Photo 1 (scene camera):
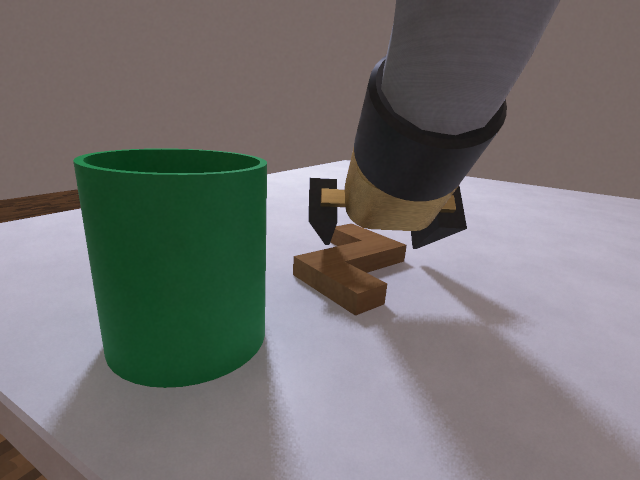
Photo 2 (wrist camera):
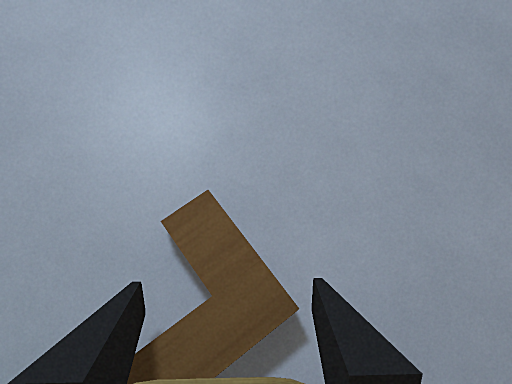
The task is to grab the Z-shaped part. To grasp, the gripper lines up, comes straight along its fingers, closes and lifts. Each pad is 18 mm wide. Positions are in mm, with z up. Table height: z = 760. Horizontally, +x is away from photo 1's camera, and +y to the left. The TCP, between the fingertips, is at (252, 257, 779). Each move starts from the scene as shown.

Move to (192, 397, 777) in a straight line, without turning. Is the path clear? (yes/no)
no

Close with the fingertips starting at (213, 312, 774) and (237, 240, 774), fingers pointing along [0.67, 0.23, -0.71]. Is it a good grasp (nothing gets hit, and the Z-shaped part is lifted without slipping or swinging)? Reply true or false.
false
